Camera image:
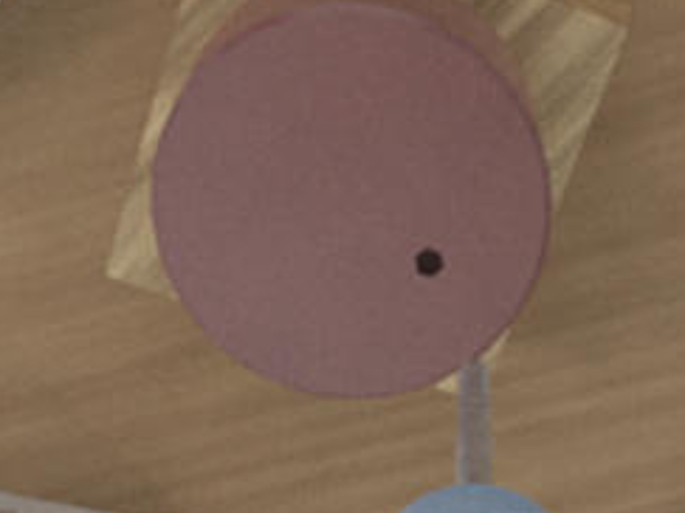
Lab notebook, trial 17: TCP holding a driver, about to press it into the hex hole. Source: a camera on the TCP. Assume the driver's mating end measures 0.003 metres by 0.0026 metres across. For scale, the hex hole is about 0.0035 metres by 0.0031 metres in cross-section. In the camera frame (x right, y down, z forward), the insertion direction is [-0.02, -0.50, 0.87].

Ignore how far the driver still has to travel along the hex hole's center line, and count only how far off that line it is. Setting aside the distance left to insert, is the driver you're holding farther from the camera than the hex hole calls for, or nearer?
Farther

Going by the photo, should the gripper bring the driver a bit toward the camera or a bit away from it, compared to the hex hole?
A bit toward the camera, 2 mm.

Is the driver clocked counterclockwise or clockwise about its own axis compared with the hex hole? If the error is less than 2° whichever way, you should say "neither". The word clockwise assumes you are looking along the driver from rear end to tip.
counterclockwise

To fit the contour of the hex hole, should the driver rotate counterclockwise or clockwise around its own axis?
clockwise

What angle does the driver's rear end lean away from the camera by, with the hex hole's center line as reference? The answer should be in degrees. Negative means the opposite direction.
-1

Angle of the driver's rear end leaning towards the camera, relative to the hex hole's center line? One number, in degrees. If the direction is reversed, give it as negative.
1

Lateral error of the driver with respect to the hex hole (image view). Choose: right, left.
Right

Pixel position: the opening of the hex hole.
(428, 262)

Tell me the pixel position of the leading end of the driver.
(474, 371)

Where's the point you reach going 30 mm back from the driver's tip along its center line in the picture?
(474, 496)

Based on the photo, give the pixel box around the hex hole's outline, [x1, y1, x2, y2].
[414, 248, 443, 277]

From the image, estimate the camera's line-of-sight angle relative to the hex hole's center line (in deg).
18°

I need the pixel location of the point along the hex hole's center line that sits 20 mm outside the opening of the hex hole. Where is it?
(429, 324)

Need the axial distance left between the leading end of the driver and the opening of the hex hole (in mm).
27 mm

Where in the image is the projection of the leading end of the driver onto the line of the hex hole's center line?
(429, 349)

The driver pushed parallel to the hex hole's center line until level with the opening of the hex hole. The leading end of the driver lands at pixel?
(468, 282)
